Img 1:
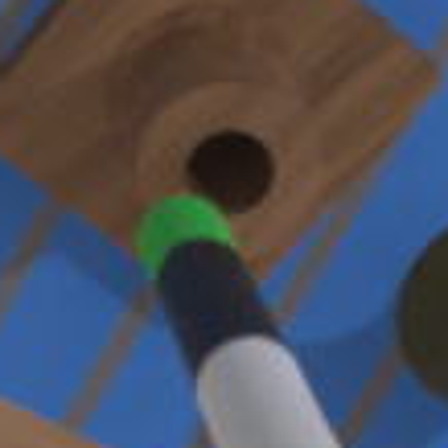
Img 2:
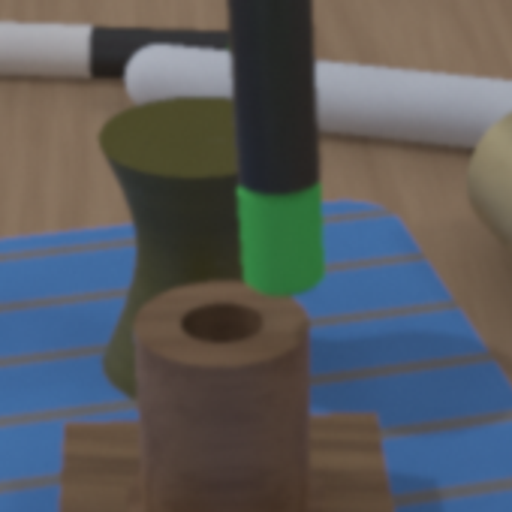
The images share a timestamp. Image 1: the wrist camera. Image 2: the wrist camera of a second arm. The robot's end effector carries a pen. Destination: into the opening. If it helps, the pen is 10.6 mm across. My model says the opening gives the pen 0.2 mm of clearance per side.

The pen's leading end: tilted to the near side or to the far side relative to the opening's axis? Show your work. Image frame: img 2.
Leading end at (285, 282)
30 mm back along its center line: (273, 62)
If it were straight, that would be at (284, 67)
The difference has a component of 5.4 px to the far side
At about 3.12 px/mm, that's 5.4 / 3.12 = 1.7 mm
Its tail end leans asin(1.7 / 30) = 3° that way, so its leading end points to the near side
So: Near side
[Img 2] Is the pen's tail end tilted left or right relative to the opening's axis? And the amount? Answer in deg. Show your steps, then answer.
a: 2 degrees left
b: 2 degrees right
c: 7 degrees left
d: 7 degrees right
Leading end at (285, 282)
30 mm back along its center line: (273, 62)
If it were straight, that would be at (284, 67)
The difference has a component of 10.8 px left
At about 8.11 px/mm, that's 10.8 / 8.11 = 1.3 mm
Its tail end leans asin(1.3 / 30) = 2° that way, so its leading end points right
So: a
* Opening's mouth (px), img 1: (229, 173)
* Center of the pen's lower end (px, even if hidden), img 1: (180, 234)
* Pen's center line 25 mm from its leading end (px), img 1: (217, 317)
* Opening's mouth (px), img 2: (222, 322)
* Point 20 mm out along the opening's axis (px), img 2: (219, 184)
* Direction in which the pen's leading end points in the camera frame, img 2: [0.04, 0.90, 0.44]
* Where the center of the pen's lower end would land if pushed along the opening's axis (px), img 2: (285, 325)
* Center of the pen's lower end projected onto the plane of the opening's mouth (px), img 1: (176, 216)
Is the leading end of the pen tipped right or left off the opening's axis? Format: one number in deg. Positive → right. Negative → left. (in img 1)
-4
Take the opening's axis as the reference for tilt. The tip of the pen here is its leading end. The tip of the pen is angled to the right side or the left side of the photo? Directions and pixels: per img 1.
It is angled to the left side.
